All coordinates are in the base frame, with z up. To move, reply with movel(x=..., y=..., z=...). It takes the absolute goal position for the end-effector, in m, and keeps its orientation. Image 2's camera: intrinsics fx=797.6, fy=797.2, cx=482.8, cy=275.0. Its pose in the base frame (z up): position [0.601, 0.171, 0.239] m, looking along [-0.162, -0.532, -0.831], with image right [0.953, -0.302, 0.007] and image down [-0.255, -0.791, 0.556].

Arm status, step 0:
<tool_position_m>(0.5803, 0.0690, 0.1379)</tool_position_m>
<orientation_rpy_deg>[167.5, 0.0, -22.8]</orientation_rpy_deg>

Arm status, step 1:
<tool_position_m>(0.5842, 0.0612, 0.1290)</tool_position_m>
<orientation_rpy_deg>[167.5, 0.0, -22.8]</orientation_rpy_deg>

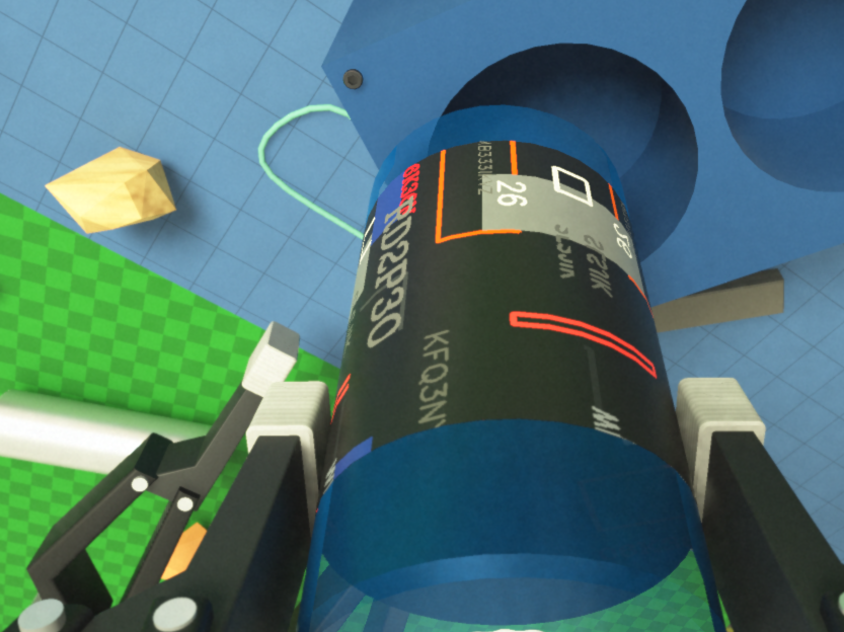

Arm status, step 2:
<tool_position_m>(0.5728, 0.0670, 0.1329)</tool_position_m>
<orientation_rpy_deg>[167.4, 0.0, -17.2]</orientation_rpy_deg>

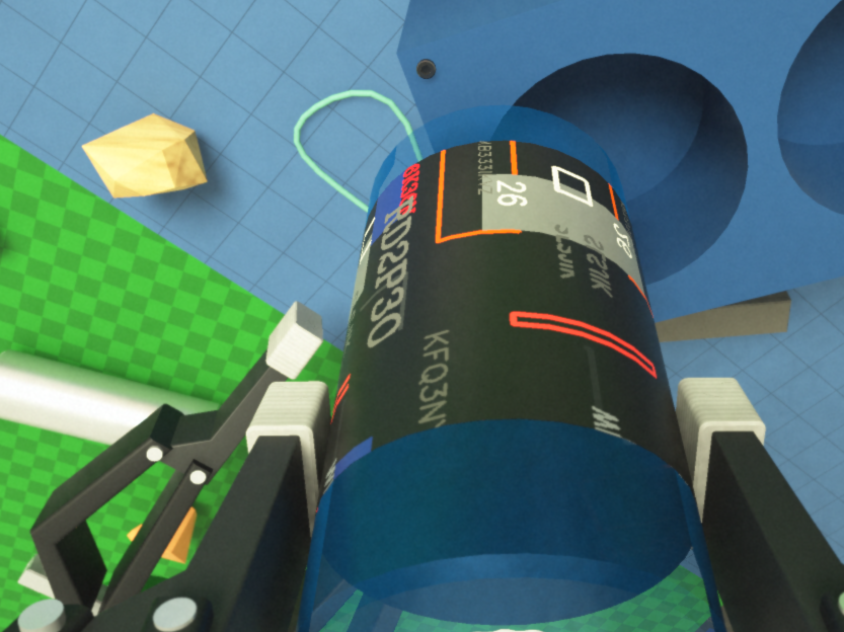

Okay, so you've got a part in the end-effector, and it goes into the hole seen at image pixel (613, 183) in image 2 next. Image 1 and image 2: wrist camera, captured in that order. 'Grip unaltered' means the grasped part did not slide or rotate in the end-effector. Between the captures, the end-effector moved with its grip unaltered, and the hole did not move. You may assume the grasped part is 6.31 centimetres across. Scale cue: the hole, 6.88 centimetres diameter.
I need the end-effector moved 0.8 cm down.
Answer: movel(x=0.5728, y=0.0670, z=0.1249)
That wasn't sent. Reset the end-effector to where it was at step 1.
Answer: movel(x=0.5842, y=0.0612, z=0.1290)
